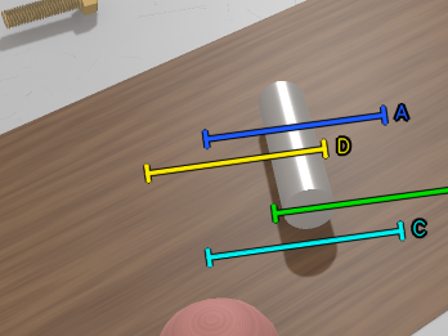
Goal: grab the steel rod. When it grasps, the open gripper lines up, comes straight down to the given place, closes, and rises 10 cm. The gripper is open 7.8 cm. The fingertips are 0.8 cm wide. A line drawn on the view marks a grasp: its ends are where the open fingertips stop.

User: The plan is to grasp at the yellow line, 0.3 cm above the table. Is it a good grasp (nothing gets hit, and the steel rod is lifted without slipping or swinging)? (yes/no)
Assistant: yes
